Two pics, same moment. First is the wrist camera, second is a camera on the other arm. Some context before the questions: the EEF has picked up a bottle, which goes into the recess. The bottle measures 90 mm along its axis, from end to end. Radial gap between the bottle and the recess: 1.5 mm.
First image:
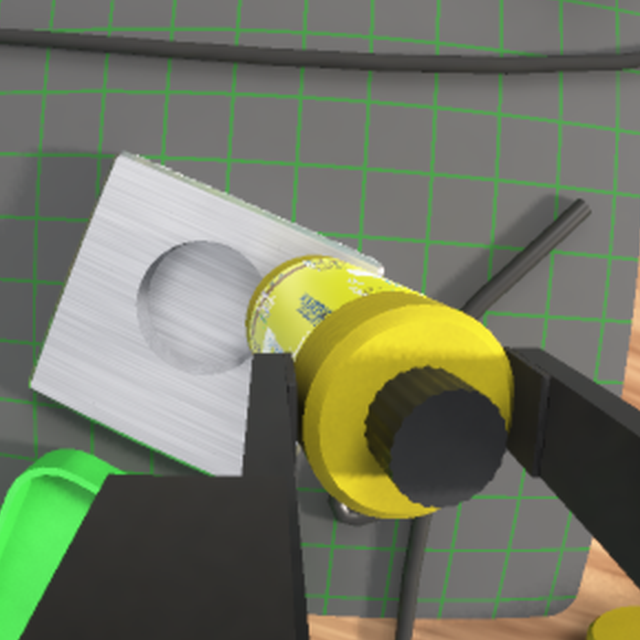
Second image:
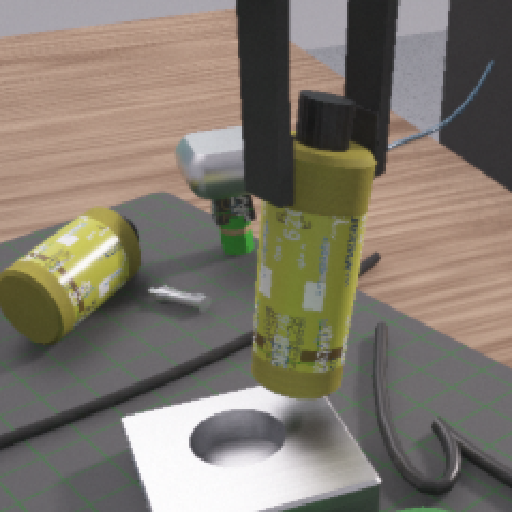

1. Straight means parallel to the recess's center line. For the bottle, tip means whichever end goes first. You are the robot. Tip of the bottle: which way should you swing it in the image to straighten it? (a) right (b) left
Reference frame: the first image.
a
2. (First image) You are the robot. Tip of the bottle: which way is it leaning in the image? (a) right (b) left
b
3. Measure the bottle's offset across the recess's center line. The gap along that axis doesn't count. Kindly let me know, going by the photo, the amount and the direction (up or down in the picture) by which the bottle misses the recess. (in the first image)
Down, 1.4 mm
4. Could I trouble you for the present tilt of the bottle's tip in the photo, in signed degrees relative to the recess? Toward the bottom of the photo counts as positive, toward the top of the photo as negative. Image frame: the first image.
-2°
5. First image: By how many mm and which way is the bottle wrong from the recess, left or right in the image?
30.9 mm right
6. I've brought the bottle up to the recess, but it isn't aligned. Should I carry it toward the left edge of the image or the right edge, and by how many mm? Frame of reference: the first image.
The left edge, 30.9 mm
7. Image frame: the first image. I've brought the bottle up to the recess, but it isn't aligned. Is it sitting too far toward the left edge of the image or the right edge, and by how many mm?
The right edge, 30.9 mm
